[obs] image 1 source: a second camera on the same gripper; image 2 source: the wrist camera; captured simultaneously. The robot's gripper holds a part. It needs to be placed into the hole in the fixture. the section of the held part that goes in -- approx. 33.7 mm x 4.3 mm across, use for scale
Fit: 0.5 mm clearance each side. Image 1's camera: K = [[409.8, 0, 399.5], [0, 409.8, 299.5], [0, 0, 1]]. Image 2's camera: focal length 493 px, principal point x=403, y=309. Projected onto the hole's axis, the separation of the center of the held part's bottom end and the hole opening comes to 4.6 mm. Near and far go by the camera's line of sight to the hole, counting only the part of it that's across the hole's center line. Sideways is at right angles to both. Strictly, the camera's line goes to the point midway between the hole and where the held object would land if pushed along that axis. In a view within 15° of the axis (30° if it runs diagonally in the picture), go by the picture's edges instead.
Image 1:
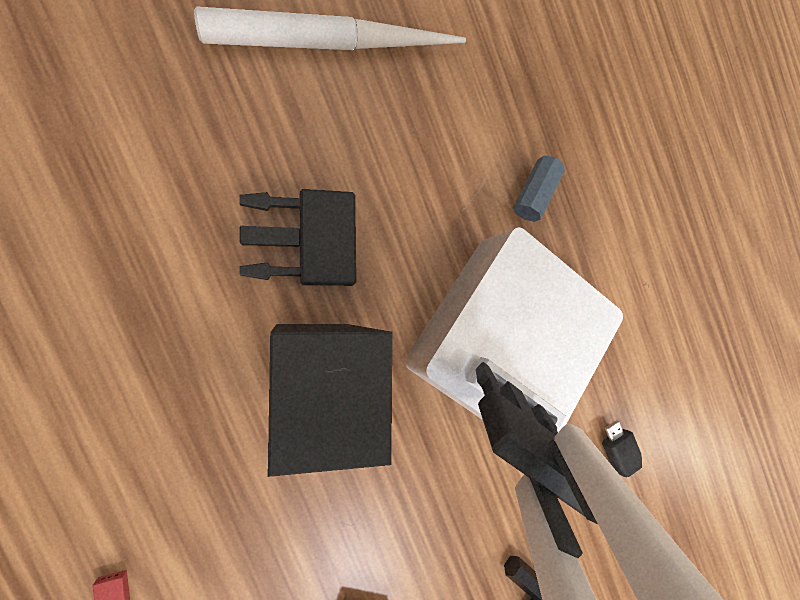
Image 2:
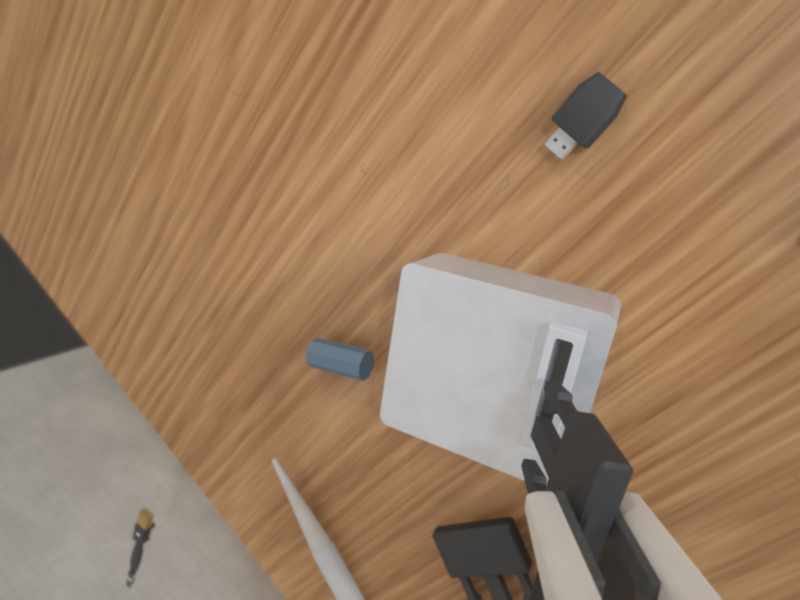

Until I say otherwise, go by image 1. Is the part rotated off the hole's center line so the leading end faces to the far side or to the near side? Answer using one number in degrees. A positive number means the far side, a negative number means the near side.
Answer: +7
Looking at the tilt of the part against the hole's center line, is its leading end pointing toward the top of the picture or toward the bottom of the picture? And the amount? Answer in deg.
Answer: 25 degrees up
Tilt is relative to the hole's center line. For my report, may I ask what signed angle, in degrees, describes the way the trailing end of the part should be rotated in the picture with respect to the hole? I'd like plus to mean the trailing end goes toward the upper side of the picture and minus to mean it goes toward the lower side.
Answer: +25°
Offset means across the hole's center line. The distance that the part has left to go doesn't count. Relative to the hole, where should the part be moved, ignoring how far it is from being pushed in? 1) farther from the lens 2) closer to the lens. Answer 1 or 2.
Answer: 1
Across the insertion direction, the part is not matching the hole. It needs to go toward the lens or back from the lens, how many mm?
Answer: Back from the lens, 8.8 mm.
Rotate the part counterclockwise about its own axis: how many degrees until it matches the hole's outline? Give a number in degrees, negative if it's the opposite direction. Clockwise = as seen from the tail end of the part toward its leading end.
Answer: +1
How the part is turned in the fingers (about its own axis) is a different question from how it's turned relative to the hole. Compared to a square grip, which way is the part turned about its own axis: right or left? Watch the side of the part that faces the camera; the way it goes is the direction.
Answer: Right
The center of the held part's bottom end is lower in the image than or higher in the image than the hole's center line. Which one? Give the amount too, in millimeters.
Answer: 2.4 mm higher
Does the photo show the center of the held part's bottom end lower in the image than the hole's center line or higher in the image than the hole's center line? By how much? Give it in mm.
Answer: 2.4 mm higher
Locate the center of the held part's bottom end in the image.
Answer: x=510, y=389
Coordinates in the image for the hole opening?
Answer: x=521, y=400
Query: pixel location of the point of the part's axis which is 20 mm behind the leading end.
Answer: x=526, y=423
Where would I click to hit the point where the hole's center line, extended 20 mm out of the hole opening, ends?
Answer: x=556, y=413
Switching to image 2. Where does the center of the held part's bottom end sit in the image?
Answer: x=539, y=426
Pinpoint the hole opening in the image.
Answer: x=550, y=393
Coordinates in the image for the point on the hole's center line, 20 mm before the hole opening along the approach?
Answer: x=537, y=422
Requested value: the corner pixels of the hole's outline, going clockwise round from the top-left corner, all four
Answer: x=555, y=337, x=574, y=343, x=545, y=446, x=528, y=439
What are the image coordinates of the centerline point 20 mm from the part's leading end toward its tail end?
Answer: x=559, y=468
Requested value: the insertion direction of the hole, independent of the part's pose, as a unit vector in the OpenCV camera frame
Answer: [0.43, -0.23, 0.87]
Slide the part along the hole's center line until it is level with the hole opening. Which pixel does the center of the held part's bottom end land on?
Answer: x=542, y=419
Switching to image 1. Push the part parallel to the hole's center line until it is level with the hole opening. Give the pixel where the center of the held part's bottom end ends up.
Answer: x=503, y=387
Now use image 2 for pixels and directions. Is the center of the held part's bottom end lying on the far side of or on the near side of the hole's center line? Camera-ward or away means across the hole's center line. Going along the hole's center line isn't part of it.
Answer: Far side
